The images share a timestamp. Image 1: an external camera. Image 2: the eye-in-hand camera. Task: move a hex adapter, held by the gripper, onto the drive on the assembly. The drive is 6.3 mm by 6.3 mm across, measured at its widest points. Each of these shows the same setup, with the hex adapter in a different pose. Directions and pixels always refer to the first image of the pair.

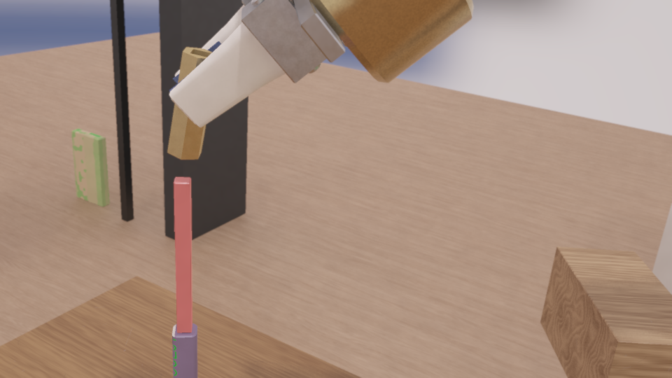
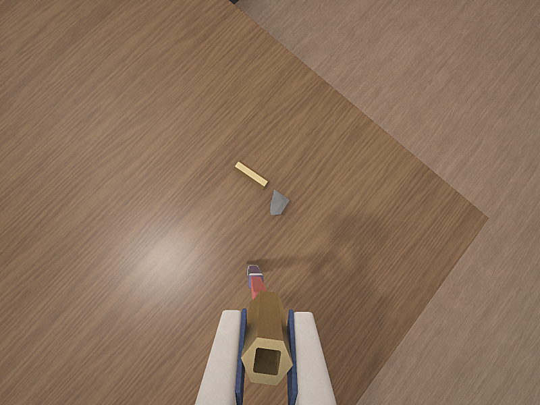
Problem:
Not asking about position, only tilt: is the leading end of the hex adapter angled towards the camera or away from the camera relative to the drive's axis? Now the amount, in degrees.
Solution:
4° away
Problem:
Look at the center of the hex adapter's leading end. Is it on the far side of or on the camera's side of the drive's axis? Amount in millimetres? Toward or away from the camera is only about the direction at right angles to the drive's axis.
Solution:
2.0 mm to the far side
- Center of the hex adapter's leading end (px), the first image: [184, 153]
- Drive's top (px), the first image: [182, 179]

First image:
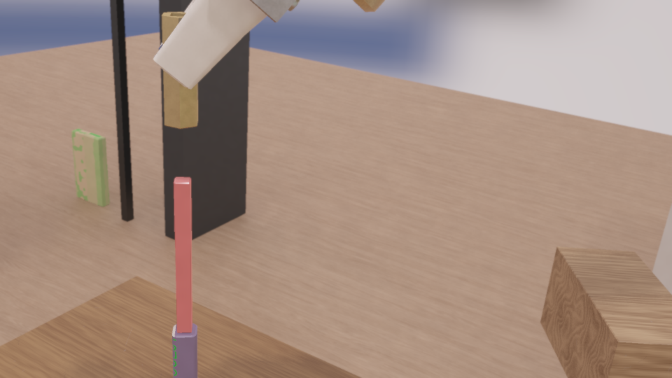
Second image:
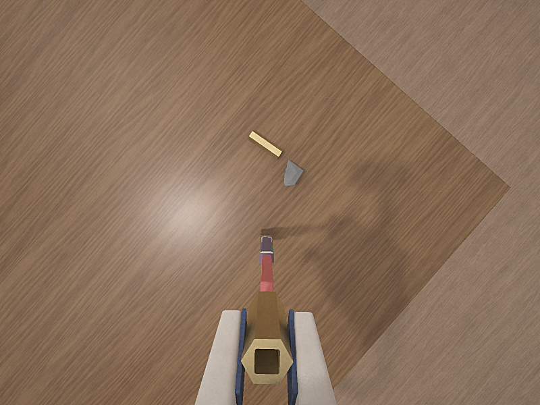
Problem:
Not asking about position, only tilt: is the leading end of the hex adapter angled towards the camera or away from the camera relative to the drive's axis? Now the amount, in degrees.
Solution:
0°
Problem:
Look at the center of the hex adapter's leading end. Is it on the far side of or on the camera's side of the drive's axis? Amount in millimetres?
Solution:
0.0 mm
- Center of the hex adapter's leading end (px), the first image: [181, 123]
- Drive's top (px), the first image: [182, 179]

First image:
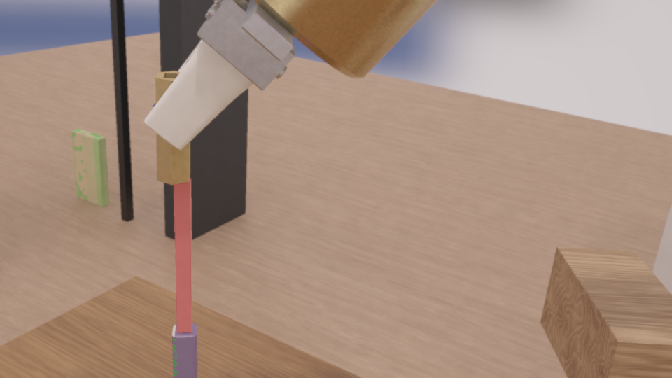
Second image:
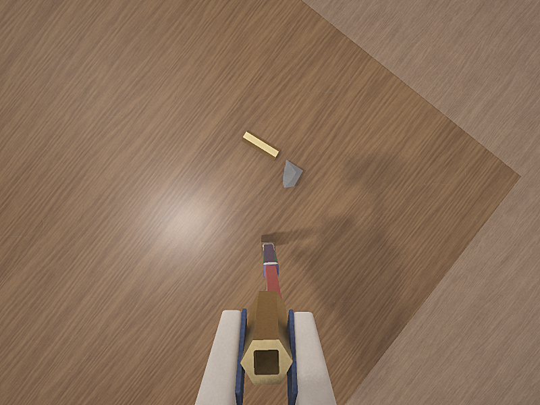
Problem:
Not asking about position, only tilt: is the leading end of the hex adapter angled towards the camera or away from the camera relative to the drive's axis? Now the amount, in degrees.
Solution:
2° away
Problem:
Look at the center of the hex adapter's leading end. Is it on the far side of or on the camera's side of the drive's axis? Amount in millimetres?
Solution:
2.7 mm to the camera's side
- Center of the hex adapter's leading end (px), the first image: [173, 177]
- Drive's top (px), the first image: [182, 179]

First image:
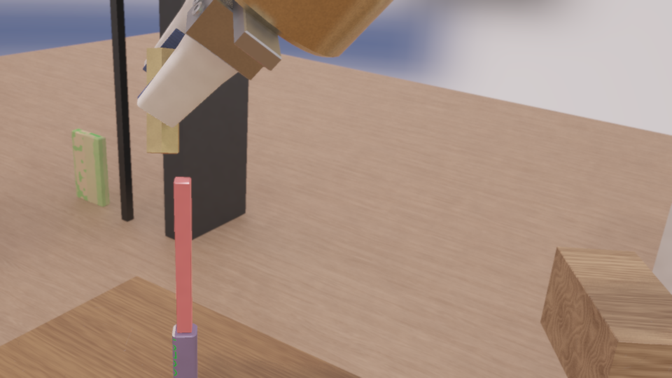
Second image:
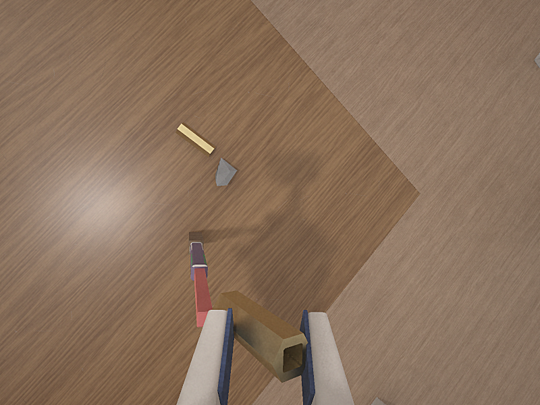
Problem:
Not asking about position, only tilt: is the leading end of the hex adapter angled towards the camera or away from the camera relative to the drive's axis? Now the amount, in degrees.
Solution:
18° towards
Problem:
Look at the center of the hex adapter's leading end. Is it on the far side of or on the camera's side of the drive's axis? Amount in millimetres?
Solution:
8.6 mm to the far side
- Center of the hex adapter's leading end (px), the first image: [162, 153]
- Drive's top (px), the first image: [182, 179]

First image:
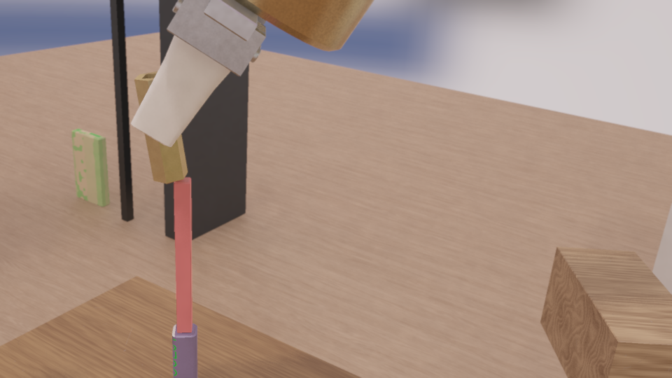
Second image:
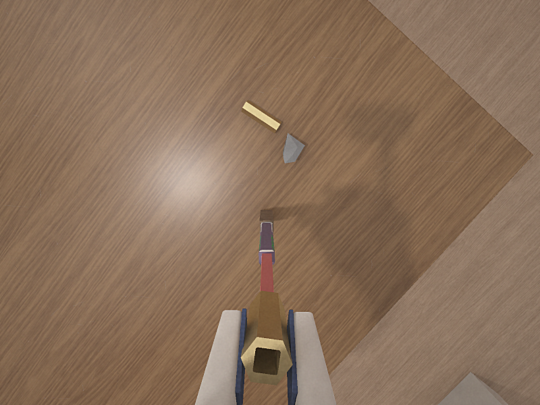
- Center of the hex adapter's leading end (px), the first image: [170, 177]
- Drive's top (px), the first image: [182, 179]
